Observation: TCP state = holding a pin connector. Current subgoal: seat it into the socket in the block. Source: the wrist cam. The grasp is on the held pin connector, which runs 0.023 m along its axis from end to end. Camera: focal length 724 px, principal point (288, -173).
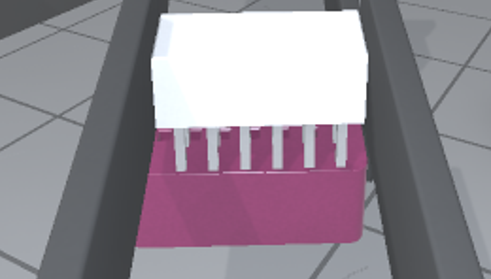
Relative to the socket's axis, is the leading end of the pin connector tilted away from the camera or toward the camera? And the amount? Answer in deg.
0.3° away
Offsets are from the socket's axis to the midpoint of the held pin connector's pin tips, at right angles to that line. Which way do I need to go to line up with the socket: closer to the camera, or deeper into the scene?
Deeper into the scene.
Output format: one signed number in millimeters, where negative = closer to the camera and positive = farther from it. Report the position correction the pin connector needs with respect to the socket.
9.9
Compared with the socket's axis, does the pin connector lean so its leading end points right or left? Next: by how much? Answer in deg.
0.4° right
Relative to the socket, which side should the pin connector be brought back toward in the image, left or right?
Left
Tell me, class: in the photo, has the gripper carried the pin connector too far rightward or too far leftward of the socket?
It has carried it too far rightward.
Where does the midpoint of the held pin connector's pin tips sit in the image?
(261, 153)
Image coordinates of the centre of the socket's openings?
(238, 122)
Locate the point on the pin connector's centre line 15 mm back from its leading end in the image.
(260, 78)
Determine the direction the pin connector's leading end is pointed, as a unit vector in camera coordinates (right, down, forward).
[0.00, 0.94, 0.35]
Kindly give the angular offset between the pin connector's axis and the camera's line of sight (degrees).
45.3
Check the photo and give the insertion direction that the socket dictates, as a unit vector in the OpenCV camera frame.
[-0.01, 0.94, 0.34]
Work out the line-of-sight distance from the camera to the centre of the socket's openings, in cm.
13.9 cm
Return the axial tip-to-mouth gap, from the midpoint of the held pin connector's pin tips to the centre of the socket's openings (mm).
2.6
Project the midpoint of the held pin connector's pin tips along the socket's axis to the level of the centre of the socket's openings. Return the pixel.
(261, 165)
